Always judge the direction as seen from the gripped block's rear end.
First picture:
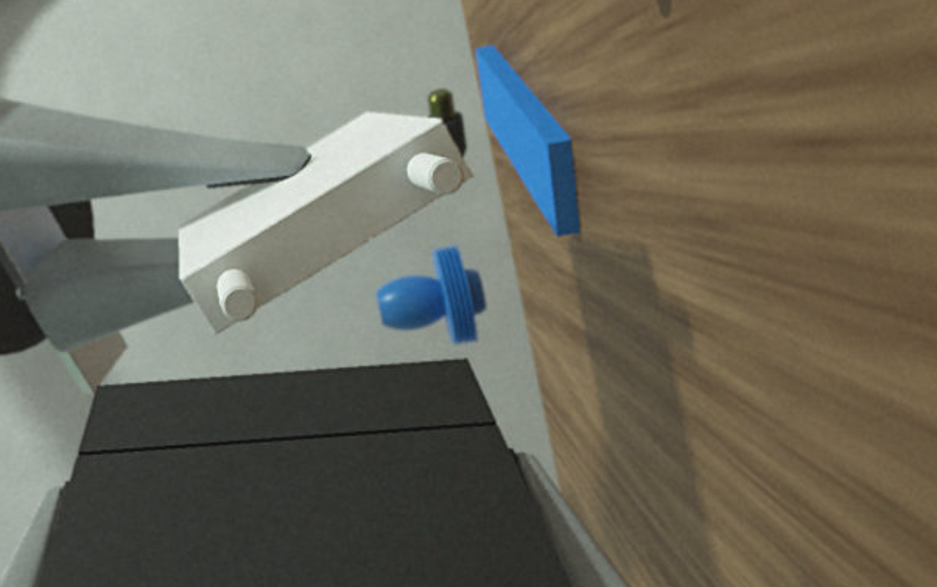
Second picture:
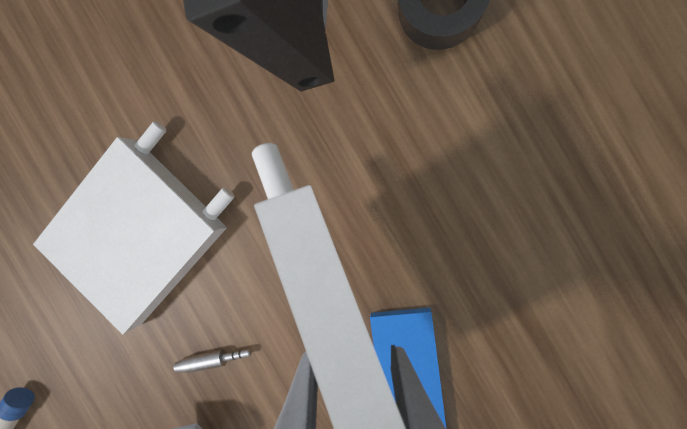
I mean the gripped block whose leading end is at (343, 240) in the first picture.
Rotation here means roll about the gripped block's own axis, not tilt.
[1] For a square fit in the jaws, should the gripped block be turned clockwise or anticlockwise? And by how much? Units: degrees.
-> anticlockwise, 6°
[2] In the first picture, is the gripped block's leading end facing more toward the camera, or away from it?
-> toward
